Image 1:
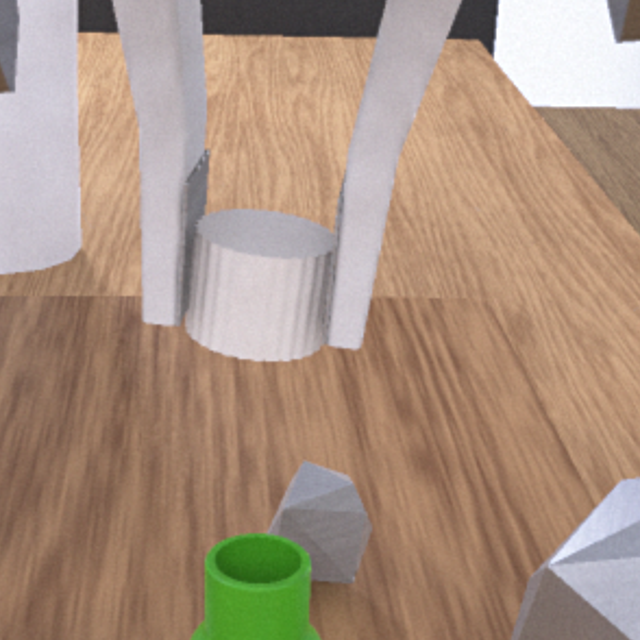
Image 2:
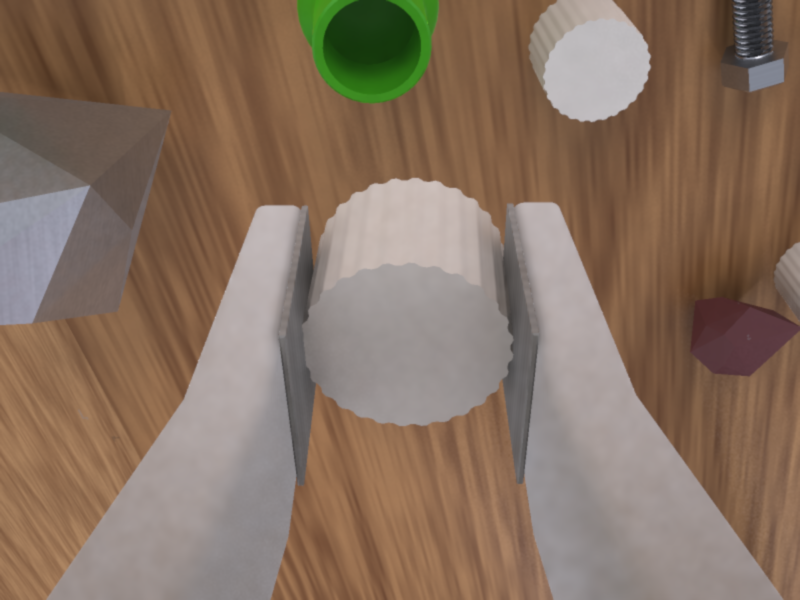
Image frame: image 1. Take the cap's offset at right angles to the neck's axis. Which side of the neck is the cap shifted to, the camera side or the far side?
The far side, 13.5 mm.
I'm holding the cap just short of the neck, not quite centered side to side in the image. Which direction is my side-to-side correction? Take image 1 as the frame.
Rightward.
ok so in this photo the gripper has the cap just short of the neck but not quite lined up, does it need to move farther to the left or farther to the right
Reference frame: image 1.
farther to the right
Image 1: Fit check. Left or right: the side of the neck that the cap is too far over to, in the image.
Left
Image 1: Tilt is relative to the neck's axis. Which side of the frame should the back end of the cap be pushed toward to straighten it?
Left
